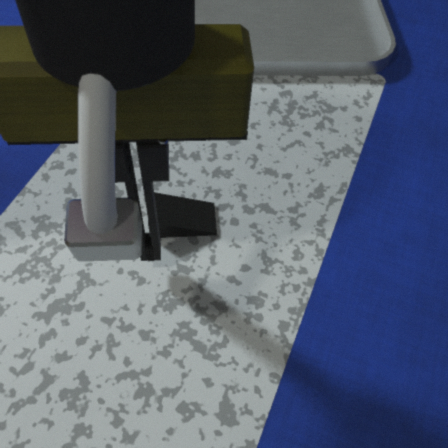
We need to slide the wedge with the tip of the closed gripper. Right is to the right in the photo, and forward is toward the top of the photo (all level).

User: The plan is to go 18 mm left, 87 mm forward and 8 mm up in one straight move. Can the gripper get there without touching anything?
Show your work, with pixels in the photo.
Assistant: Path of the gripper's tip: [151, 253] to [136, 154]
Height above the table: 17 mm to 25 mm
After 18 mm, a finger hits the wedge at [148, 222].
Answer: No.
